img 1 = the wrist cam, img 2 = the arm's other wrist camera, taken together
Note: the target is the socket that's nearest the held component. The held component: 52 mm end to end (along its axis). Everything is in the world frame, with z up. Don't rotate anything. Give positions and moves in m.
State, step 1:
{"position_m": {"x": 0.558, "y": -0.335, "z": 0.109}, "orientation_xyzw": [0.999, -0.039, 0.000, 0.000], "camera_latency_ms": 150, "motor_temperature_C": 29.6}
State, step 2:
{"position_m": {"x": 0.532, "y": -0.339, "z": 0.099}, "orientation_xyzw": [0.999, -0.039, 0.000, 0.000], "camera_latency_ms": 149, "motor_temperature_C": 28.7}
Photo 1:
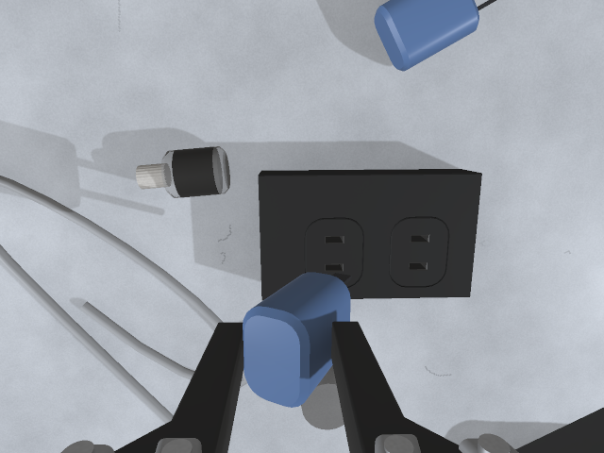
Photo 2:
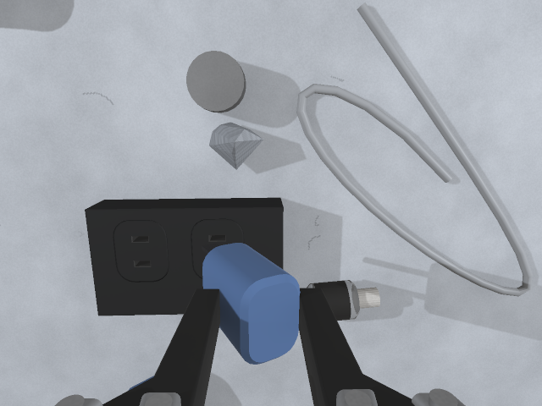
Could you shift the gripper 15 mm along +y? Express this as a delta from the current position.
{"x": 0.000, "y": 0.015, "z": 0.000}

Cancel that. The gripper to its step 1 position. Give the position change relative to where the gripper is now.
{"x": 0.026, "y": 0.004, "z": 0.010}
